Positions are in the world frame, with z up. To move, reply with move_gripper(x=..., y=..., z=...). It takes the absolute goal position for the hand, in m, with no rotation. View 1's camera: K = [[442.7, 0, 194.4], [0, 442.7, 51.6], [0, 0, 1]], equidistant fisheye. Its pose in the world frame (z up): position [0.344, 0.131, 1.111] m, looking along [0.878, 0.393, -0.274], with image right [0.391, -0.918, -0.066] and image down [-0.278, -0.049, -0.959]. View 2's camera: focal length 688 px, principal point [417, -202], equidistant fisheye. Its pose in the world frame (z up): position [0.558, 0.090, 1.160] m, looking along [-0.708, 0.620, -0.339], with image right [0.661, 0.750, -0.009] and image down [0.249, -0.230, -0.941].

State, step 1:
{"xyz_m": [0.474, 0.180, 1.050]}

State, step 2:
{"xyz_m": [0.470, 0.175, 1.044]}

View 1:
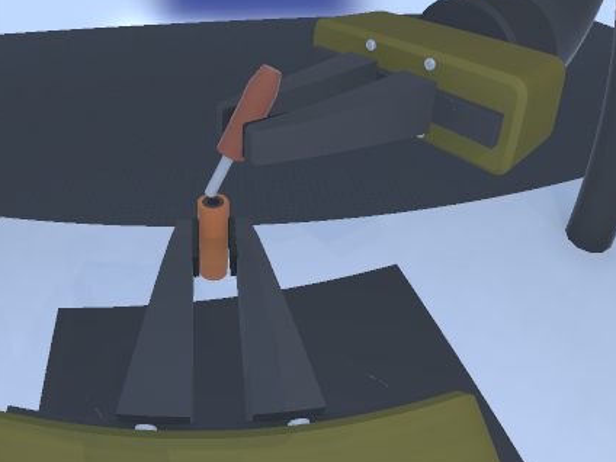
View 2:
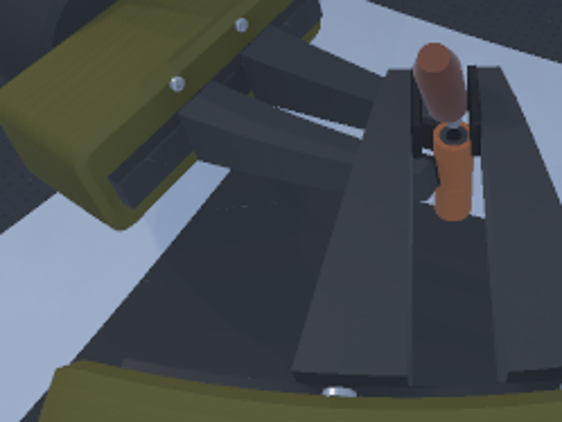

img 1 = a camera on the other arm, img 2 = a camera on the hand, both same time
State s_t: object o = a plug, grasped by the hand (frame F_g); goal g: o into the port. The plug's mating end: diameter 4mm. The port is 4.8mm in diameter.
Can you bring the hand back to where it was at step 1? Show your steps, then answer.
Now at [0.470, 0.175, 1.044]
Move by [0.004, 0.005, 0.006]
x: 0.470 + 0.004 = 0.474
y: 0.175 + 0.005 = 0.180
z: 1.044 + 0.006 = 1.050
Answer: move_gripper(x=0.474, y=0.180, z=1.050)
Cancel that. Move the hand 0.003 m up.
move_gripper(x=0.470, y=0.175, z=1.047)
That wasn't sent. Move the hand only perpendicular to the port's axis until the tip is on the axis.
move_gripper(x=0.471, y=0.174, z=1.044)
